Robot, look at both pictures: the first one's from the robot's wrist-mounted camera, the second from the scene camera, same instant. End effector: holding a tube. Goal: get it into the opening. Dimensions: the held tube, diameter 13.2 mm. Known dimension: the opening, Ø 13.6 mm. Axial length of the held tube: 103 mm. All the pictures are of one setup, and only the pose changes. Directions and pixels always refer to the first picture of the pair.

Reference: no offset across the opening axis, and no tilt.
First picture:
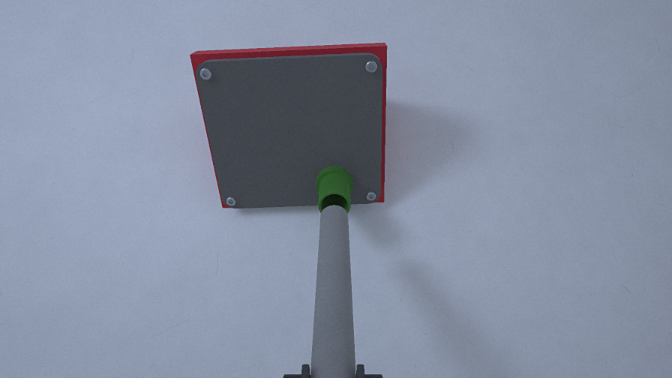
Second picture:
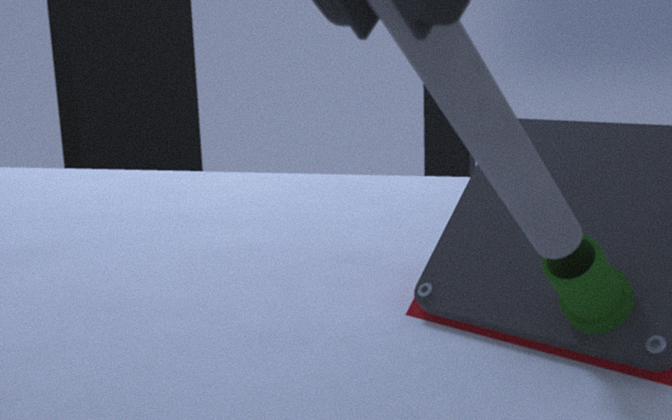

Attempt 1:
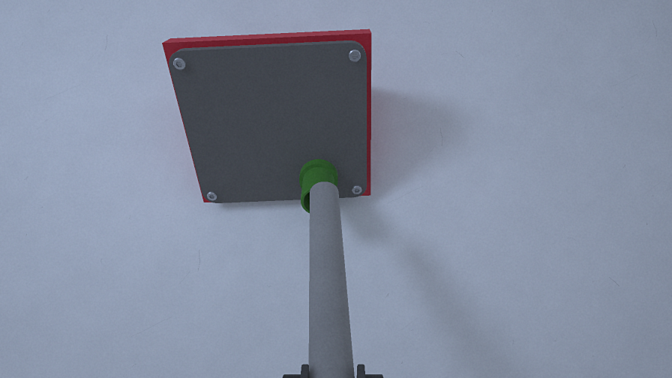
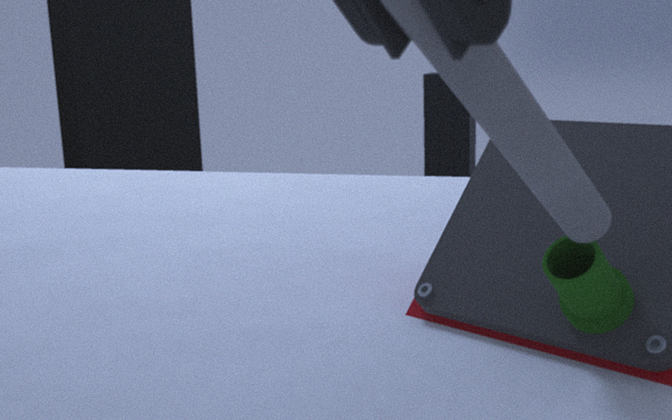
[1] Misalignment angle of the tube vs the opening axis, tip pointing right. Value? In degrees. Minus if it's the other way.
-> -2.3

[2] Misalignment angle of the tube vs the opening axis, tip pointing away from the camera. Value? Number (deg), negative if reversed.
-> -6.6

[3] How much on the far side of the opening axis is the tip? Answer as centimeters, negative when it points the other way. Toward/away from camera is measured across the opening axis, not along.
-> -0.90
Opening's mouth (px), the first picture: (317, 201)
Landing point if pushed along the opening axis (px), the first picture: (324, 186)
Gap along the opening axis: 0.63 cm

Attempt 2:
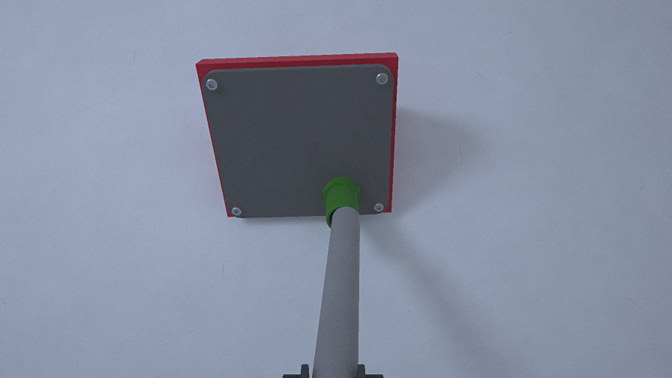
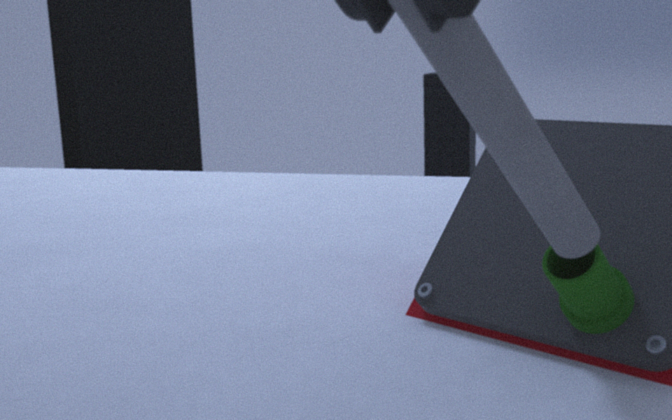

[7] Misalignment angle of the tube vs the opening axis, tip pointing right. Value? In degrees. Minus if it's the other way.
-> +3.4

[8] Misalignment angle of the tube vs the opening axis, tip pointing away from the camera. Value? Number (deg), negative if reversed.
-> +2.4

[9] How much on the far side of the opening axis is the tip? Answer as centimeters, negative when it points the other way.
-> -0.38
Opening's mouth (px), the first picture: (342, 219)
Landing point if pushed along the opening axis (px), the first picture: (346, 213)
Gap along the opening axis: 0.45 cm

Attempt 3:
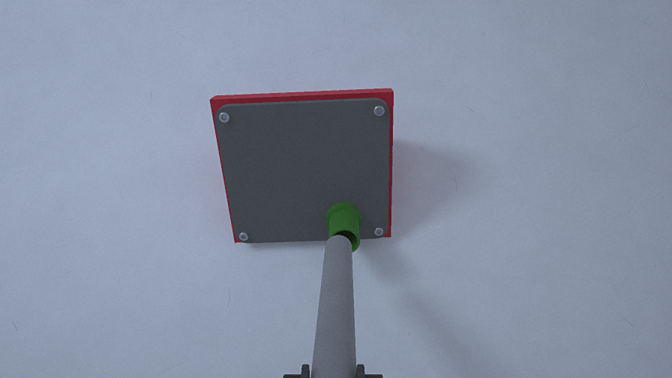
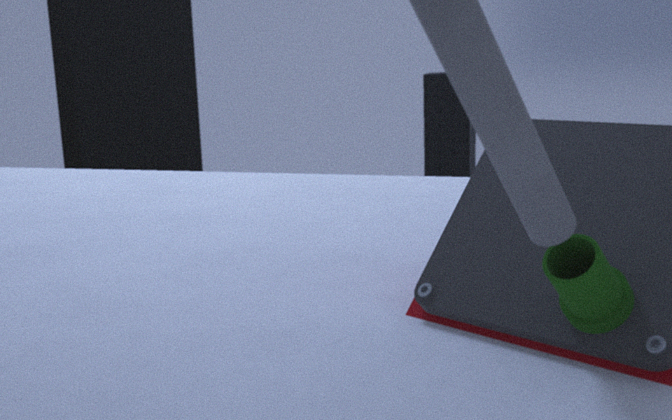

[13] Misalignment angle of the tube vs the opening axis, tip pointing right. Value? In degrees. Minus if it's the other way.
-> +1.1

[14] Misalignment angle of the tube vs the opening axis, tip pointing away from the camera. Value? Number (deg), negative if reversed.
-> +7.2

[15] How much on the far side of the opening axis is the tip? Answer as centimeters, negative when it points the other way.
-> -0.30
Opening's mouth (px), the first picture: (344, 241)
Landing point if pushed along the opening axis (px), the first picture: (338, 236)
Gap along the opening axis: 0.98 cm

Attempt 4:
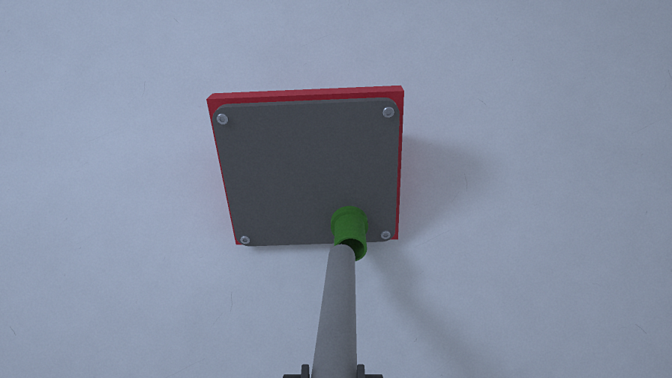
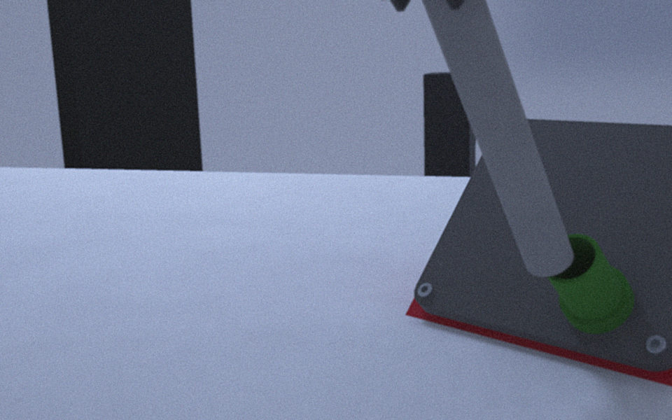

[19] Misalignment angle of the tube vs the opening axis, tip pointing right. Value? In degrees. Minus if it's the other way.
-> +1.6

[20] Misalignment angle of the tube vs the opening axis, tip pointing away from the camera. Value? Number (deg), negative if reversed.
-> +14.9

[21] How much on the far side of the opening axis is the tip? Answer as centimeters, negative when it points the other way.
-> +0.27
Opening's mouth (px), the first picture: (350, 249)
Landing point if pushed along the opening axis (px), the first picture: (341, 254)
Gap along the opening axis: 0.18 cm

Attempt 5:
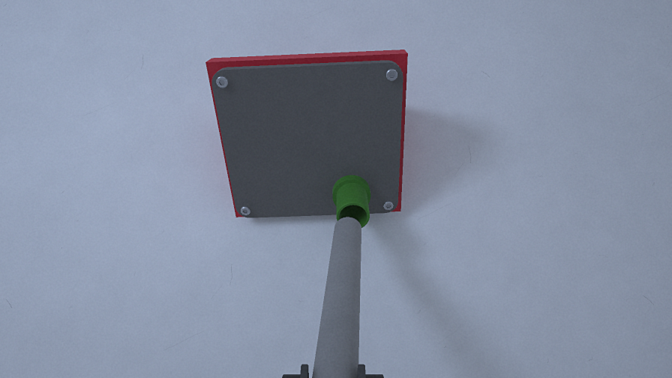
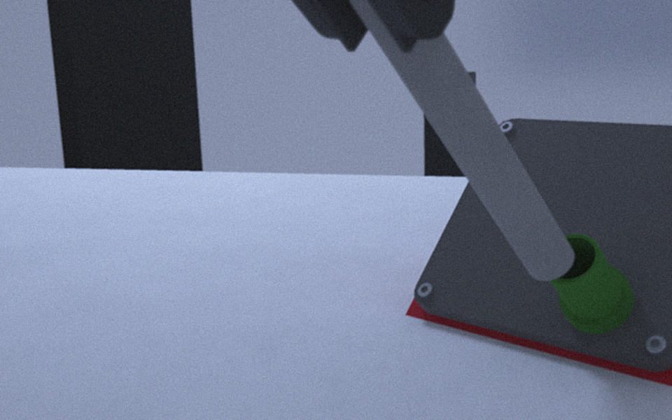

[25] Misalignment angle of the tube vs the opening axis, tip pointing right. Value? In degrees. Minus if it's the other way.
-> +3.7

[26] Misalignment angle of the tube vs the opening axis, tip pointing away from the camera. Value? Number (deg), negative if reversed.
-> +4.8

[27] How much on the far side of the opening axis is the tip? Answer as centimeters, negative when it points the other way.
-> +0.42
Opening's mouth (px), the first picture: (353, 216)
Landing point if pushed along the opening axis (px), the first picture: (347, 224)
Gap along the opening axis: 0.42 cm
